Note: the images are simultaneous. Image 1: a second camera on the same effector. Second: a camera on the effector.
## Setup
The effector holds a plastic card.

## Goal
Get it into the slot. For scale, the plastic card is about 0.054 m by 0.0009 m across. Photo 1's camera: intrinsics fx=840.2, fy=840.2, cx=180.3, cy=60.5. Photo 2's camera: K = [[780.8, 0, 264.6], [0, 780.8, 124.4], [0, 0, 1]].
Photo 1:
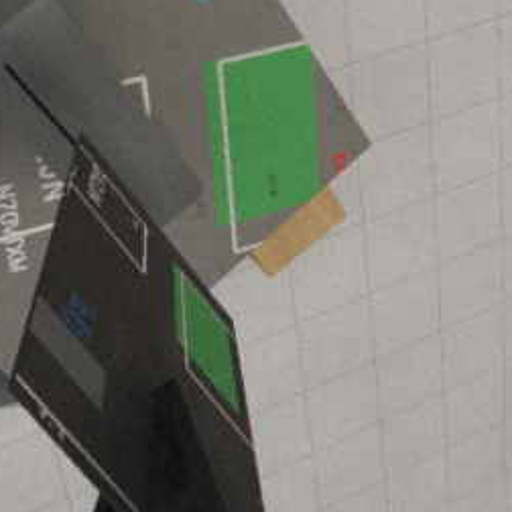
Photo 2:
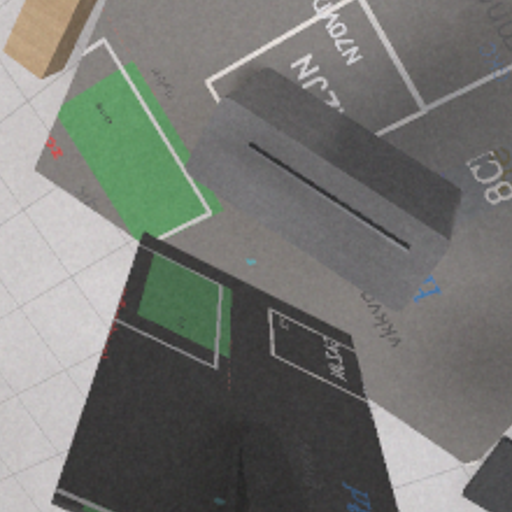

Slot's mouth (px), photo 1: x=70, y=139
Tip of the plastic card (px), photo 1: x=158, y=229
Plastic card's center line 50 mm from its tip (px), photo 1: x=159, y=368
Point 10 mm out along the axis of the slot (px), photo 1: x=81, y=154
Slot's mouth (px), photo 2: x=327, y=195
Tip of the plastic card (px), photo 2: x=248, y=285
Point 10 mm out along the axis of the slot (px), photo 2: x=318, y=209
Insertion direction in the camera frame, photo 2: [0.32, -0.30, 0.90]
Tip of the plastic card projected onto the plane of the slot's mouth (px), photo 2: x=309, y=197
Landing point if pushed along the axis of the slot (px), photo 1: x=90, y=140
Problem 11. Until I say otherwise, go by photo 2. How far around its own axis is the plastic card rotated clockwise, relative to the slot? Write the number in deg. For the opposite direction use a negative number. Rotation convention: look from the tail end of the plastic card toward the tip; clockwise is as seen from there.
0.0
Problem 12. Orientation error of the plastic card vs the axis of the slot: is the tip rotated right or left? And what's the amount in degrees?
Left, 20.2°
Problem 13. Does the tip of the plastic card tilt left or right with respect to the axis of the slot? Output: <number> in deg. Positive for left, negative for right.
20.2
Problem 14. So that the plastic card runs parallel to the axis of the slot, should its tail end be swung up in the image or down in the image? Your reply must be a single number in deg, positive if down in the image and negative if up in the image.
5.2
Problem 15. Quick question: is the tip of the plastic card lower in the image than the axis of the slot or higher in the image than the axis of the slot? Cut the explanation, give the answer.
Lower
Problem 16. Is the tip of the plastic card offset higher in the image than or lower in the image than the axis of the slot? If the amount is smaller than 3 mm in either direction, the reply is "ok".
ok
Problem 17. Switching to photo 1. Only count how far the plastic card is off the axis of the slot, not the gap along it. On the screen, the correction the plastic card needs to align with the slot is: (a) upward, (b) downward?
(a) upward
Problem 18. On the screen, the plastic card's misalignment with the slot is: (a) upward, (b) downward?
(b) downward
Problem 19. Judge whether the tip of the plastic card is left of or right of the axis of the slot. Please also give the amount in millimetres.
Right, 5 mm
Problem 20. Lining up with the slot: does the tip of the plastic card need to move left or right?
Left
